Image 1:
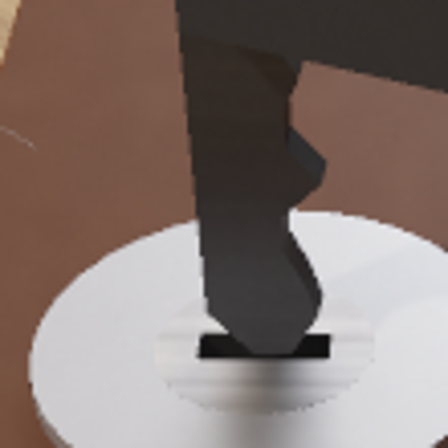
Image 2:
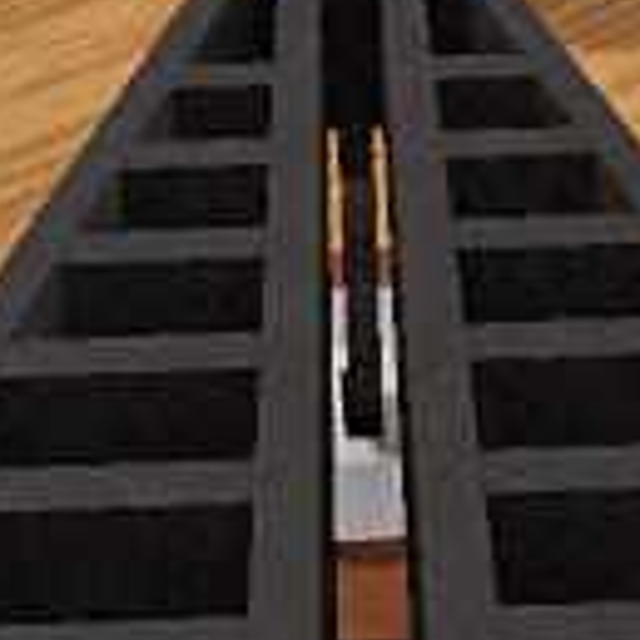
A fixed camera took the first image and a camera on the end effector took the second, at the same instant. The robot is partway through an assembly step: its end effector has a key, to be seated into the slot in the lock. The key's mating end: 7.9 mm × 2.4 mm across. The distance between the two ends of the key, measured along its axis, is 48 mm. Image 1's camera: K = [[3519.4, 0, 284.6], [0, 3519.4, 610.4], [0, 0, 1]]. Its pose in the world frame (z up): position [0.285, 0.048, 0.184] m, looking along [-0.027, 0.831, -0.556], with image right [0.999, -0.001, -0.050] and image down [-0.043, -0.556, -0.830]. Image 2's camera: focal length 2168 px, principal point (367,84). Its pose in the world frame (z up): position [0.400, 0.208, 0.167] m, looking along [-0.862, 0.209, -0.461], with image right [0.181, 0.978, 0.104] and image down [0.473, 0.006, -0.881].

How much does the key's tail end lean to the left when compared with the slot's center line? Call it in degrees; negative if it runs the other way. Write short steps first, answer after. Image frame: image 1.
Tip at (275,342)
20 mm back along its center line: (252,70)
If it were straight, that would be at (252,70)
The difference has a component of 0.0 px to the right
At about 17.02 px/mm, that's 0.0 / 17.02 = 0.0 mm
Its tail end leans asin(0.0 / 20) = 0° that way
=> 0

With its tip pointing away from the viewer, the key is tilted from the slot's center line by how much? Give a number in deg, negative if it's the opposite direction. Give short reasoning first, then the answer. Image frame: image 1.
If it were straight, the key would be seen about 53° from end-on
It's seen about 53° from end-on
Its tail end leans 53 - 53 = 0°
=> 0

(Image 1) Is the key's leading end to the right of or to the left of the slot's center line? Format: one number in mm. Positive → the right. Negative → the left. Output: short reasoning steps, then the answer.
Tip at (275,342), slot at (264,346)
Gap along the axis ≈ 0.1 mm
Pushed straight in, it lands at (275,344)
Its miss has a component of 10.9 px to the right
Scale that way ≈ 15.99 px/mm
Offset = 10.9 / 15.99 = 0.7 mm
=> +0.7
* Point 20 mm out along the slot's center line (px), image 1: (240,75)
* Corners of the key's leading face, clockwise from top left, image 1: (259,330), (296,331), (290,354), (253,353)
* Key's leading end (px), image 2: (365,406)
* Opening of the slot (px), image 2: (361,403)
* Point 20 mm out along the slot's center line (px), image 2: (352,159)
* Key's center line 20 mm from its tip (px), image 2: (356,161)
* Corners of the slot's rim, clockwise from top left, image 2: (338,370), (377,367), (386,437), (345,440)
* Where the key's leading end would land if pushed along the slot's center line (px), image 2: (366,408)
